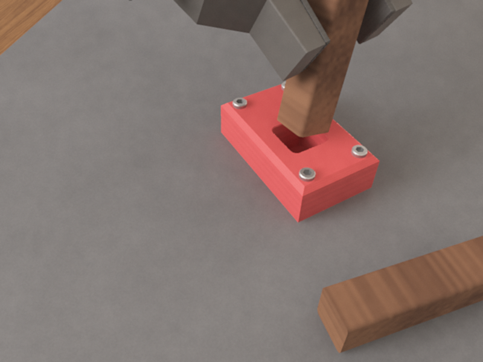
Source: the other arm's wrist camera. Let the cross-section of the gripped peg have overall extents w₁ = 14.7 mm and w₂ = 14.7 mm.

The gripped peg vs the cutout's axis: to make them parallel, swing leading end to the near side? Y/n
No
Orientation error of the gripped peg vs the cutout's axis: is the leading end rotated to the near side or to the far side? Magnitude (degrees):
15° to the near side
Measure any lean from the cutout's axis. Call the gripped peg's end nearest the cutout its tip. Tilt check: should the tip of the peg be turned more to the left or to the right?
right
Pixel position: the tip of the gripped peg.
(302, 125)
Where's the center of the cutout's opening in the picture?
(299, 134)
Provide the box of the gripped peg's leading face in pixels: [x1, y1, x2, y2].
[275, 114, 330, 137]
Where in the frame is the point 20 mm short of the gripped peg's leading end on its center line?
(316, 73)
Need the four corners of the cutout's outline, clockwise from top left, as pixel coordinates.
(270, 128), (304, 115), (330, 139), (294, 154)
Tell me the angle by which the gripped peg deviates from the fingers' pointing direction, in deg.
53
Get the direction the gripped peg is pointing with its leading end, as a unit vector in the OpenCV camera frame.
[-0.17, 0.82, 0.54]
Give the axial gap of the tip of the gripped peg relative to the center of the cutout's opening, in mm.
4
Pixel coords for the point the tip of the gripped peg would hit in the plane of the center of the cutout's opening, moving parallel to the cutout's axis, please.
(301, 133)
